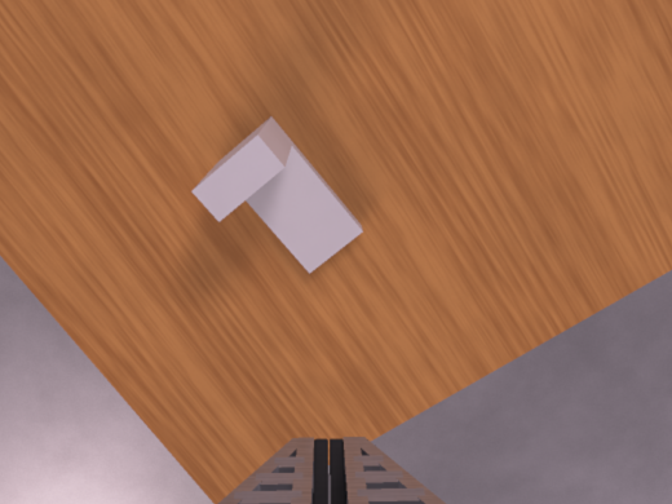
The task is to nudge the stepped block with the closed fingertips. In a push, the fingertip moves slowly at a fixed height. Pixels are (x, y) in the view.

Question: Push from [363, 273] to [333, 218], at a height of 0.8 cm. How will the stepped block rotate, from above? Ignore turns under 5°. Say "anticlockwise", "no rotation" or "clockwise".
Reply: anticlockwise

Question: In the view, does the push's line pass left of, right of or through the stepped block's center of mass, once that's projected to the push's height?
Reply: Right of it

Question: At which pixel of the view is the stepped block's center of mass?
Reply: [268, 181]

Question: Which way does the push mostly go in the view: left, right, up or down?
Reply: up
